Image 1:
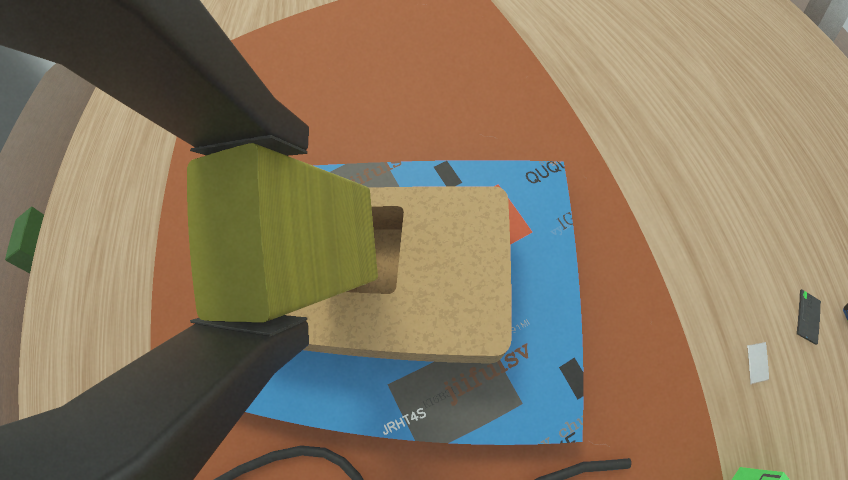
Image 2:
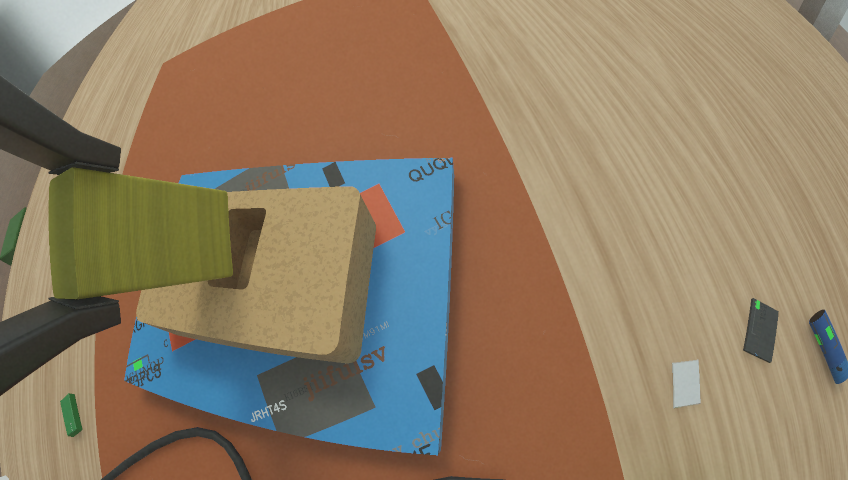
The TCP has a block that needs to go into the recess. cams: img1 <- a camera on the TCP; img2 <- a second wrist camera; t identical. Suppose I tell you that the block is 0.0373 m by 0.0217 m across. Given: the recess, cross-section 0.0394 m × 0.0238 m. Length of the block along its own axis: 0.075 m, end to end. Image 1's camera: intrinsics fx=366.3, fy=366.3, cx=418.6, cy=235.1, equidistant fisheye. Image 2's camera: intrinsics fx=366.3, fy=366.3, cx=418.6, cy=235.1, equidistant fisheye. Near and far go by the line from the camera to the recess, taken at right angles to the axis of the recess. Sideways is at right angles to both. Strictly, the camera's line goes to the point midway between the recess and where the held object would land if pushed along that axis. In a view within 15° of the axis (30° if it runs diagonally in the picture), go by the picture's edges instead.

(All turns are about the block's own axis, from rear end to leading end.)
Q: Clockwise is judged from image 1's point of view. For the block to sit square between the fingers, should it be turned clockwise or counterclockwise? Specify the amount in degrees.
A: 6° clockwise
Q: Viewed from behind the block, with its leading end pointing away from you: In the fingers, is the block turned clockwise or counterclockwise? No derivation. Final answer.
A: Counterclockwise
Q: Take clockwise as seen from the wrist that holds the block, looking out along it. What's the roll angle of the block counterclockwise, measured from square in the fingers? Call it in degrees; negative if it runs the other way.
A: +6
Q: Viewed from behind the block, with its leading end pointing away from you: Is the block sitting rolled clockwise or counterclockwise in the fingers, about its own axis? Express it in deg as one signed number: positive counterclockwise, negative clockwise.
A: +6
